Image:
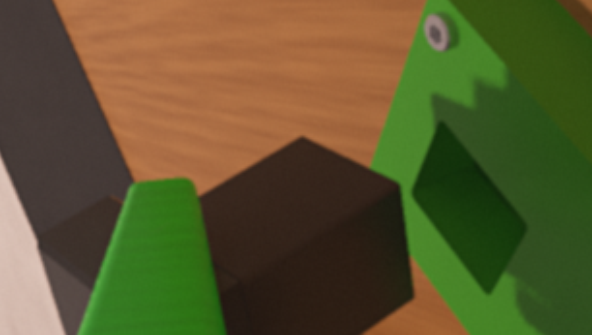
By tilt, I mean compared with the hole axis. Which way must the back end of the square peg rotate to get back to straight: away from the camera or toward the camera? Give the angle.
Away from the camera, 5°

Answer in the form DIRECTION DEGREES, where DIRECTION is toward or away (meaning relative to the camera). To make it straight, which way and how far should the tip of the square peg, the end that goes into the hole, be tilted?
toward 5

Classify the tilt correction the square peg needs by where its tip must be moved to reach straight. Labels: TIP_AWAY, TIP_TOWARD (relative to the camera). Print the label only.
TIP_TOWARD

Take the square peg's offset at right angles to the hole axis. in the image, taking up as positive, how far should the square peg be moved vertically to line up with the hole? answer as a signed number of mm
-6 mm

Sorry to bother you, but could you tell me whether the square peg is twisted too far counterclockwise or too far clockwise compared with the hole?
Counterclockwise

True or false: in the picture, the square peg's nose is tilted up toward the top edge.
True

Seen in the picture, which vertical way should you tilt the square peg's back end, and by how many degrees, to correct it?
Up, 7°

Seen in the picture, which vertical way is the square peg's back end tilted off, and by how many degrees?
Down, 7°

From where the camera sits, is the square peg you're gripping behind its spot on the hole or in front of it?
In front

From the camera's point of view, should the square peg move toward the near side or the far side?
Toward the far side.

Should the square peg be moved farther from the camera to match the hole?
Yes
